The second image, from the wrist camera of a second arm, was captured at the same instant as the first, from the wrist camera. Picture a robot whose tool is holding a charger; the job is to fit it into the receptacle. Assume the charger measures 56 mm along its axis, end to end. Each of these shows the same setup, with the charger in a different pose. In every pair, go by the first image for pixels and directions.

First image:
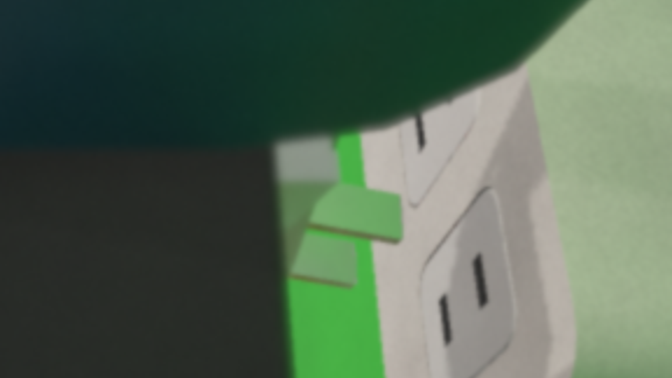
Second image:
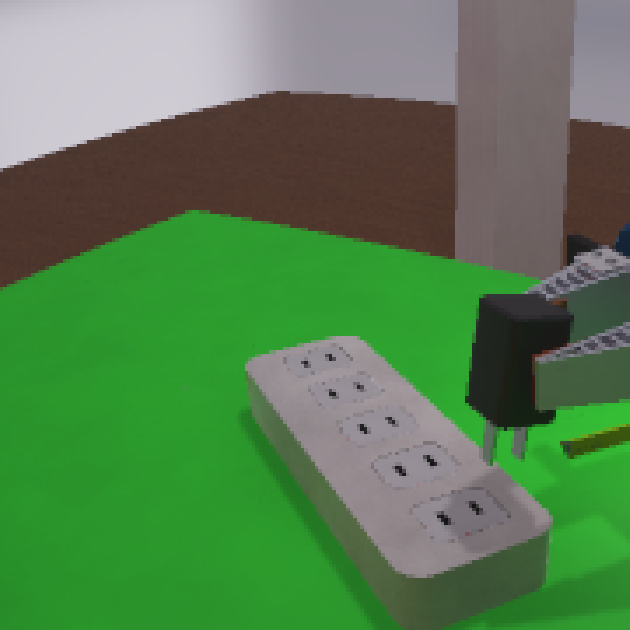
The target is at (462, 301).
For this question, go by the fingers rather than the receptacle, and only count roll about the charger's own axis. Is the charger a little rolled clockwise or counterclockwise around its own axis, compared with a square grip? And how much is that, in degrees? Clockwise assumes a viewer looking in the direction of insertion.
0°
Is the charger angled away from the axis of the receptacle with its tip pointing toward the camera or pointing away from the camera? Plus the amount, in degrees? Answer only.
7° away
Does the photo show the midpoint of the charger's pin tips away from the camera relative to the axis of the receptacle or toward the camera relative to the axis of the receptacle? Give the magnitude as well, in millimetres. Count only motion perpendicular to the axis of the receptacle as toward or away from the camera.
14.7 mm toward
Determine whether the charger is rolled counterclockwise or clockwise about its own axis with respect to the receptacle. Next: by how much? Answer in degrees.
1° clockwise
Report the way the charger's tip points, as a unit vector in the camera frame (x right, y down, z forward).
[0.97, 0.16, 0.18]

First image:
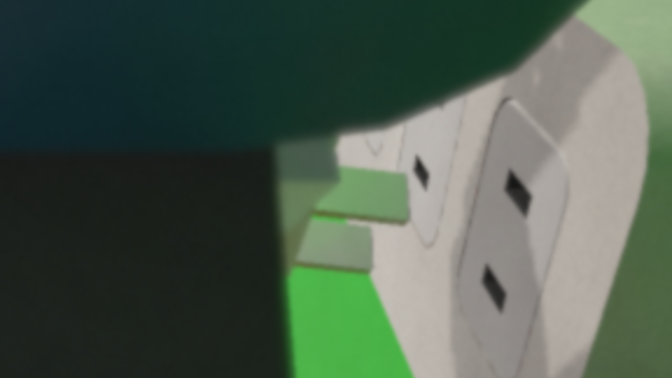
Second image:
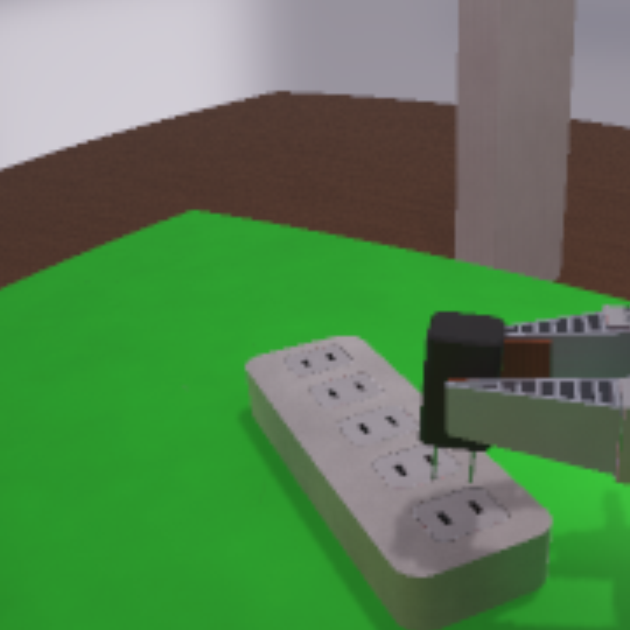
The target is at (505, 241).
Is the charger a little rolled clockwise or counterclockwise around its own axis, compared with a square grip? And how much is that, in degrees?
0°
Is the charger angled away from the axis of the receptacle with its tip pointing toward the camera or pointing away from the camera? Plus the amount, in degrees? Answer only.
2° away
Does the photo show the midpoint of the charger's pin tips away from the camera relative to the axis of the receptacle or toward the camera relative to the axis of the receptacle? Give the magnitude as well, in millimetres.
4.3 mm away
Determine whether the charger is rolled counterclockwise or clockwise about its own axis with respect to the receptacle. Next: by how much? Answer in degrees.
34° clockwise
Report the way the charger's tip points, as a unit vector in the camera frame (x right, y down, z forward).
[0.99, 0.11, 0.06]

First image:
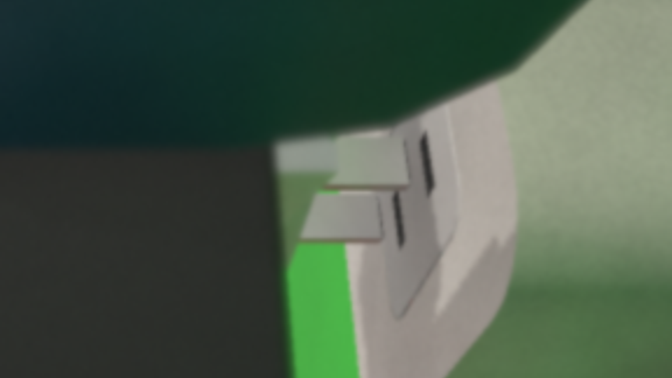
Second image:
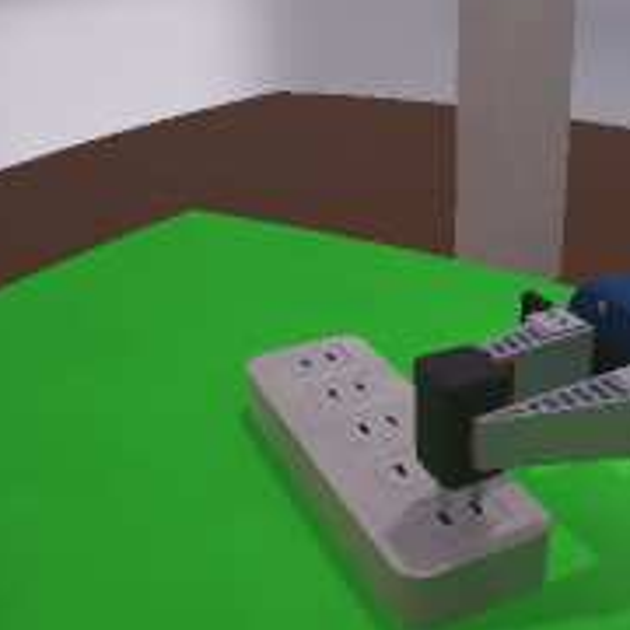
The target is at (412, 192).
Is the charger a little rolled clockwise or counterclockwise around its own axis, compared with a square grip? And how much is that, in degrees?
0°
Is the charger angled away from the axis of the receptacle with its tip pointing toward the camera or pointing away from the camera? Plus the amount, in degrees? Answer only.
0°
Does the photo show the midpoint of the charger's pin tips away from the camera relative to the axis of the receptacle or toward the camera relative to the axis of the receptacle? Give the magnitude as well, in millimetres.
0.0 mm
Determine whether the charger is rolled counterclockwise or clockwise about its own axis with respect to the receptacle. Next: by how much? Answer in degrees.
0°
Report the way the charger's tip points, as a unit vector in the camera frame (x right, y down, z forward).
[1.00, 0.00, 0.00]
